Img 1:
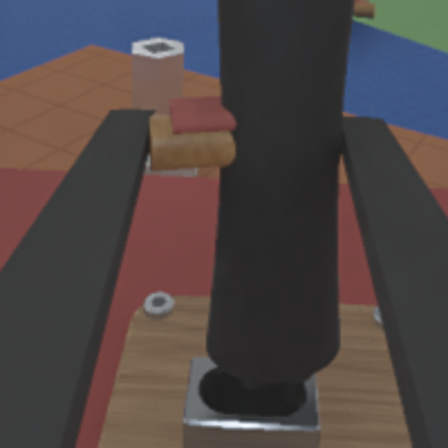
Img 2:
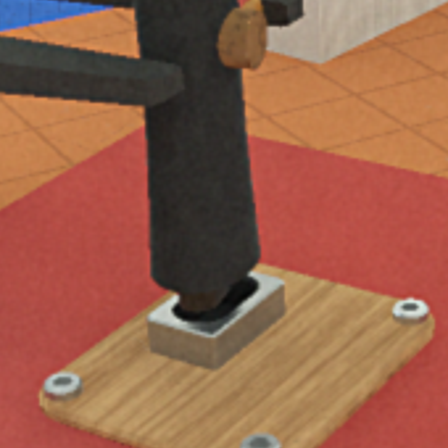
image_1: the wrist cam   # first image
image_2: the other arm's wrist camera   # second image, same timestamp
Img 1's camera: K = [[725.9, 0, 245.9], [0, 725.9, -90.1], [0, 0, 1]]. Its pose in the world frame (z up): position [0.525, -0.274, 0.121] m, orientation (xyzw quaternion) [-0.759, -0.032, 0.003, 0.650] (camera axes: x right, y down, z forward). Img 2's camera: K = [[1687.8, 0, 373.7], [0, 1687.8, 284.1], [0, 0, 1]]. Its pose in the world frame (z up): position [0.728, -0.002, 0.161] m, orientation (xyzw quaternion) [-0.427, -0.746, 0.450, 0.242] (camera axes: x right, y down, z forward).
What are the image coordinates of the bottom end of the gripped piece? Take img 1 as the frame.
[272, 371]

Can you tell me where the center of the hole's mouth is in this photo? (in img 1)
[252, 390]

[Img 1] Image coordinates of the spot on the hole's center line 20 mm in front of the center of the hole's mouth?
[256, 285]

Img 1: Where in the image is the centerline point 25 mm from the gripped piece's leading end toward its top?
[277, 239]

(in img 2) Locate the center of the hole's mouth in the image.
[216, 297]

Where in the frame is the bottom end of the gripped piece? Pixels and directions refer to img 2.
[208, 291]

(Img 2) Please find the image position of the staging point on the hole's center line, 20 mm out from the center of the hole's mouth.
[208, 194]

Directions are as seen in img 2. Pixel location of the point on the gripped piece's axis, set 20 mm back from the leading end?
[200, 185]

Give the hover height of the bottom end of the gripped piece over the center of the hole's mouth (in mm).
3.1

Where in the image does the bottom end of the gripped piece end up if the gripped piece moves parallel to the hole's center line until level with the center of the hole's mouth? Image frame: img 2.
[209, 307]

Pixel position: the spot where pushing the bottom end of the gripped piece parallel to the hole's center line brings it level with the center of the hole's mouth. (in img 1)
[271, 386]

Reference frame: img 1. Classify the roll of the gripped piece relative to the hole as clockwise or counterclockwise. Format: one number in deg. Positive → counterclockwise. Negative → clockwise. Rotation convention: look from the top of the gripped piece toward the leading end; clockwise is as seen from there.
+12

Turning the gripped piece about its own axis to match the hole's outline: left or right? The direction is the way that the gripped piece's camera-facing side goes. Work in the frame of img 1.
left

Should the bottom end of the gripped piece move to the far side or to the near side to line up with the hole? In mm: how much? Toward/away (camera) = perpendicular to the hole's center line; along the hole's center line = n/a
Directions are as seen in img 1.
1.0 mm to the near side

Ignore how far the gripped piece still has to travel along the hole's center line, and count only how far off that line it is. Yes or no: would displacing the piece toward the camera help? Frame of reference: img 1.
Yes

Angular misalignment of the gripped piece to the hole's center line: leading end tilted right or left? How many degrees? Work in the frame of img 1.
0 degrees

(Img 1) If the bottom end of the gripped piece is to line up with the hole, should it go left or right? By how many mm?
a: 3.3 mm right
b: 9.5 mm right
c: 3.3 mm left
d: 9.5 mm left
c

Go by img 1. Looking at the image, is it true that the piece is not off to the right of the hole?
No

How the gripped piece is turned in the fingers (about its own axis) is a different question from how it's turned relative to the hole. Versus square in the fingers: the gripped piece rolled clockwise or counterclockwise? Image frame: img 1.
counterclockwise
